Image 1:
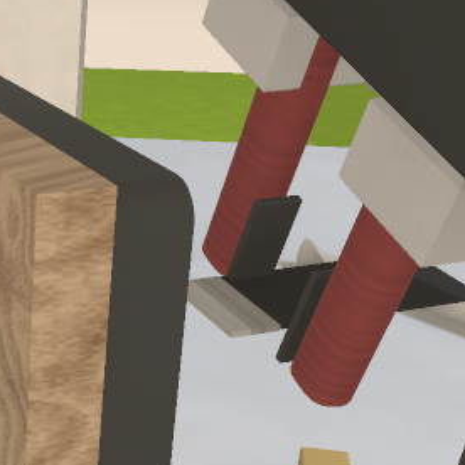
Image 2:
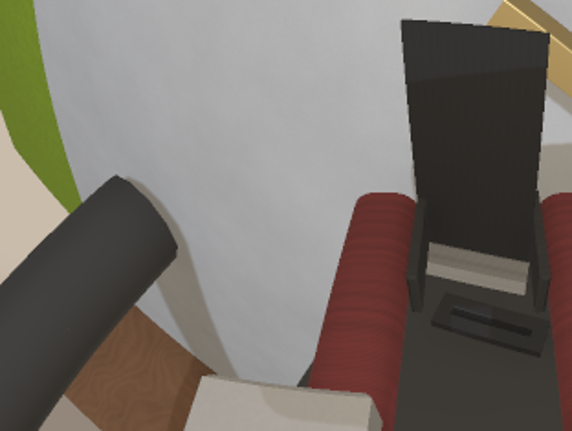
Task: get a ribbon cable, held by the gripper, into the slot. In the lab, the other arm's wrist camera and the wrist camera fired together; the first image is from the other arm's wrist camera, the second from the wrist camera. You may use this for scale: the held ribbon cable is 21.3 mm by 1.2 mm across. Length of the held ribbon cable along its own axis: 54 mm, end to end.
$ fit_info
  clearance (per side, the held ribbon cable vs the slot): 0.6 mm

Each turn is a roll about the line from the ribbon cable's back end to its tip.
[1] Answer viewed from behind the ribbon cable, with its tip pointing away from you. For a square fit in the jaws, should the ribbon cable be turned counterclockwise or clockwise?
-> counterclockwise

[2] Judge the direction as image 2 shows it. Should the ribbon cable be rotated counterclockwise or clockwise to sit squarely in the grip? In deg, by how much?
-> 16° counterclockwise

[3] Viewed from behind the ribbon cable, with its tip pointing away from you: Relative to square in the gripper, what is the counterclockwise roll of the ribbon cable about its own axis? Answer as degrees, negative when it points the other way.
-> -16

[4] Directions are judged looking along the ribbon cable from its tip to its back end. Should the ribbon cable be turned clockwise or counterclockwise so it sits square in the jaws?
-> clockwise
